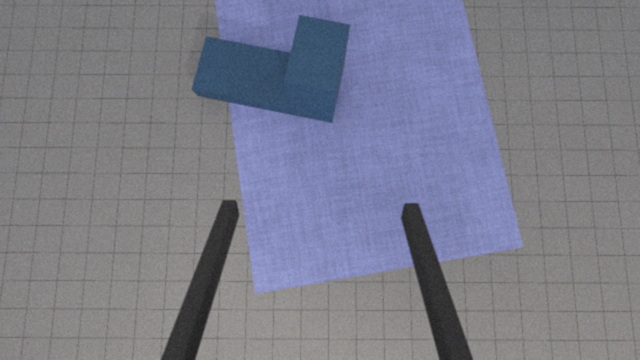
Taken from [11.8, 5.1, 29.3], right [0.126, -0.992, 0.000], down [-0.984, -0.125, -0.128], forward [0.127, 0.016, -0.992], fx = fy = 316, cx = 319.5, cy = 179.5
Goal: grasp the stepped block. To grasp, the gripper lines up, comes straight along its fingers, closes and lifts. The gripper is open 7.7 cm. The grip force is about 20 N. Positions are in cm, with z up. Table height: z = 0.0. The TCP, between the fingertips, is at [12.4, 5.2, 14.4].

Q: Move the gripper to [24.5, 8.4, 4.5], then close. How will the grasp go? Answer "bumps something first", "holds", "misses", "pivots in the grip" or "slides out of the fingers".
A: holds

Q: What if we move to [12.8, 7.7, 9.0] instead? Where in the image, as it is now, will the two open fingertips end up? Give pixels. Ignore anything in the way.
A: [223, 200] and [342, 202]

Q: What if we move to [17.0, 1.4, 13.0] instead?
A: [329, 130] and [474, 132]

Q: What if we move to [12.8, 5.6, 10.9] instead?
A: [249, 201] and [381, 203]

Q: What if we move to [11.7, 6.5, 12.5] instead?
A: [221, 218] and [366, 220]

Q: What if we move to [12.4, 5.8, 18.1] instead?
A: [197, 200] and [412, 204]

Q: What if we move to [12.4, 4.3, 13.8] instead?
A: [259, 208] and [416, 211]

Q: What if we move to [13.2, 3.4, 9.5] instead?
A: [288, 201] and [411, 203]

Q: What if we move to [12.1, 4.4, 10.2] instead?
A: [268, 217] and [396, 219]
